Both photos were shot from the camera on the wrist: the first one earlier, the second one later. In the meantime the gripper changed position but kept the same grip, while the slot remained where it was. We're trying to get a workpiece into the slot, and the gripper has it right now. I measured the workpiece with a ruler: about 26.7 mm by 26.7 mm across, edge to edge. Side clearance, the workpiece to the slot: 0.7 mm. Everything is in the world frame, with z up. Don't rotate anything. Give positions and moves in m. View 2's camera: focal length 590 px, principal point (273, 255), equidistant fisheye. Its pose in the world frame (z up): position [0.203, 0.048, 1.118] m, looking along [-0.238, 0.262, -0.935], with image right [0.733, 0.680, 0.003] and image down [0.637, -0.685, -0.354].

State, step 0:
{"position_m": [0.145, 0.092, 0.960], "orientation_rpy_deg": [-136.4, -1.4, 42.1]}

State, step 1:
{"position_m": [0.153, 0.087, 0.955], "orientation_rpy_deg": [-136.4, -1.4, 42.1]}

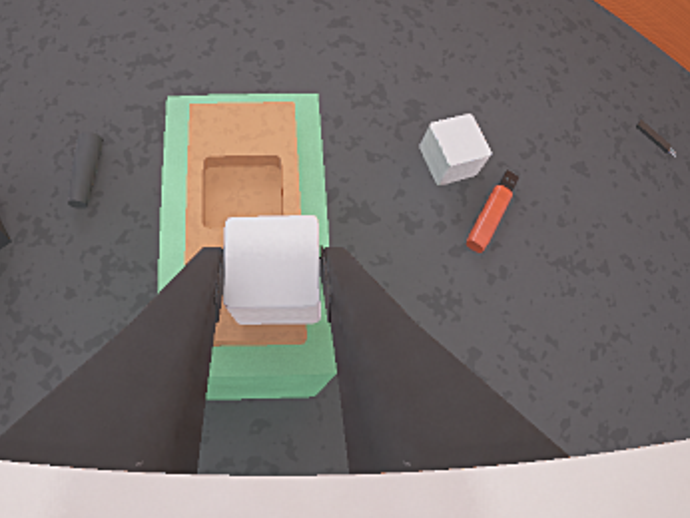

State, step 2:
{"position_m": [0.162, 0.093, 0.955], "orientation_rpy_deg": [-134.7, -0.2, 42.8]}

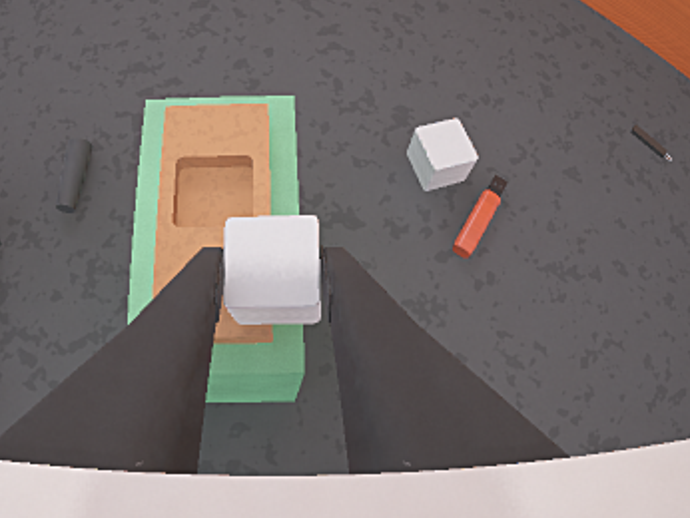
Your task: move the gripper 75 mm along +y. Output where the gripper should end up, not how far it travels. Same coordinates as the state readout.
[0.162, 0.168, 0.955]

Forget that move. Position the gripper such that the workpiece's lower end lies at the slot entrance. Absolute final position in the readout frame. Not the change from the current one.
[0.121, 0.104, 0.948]
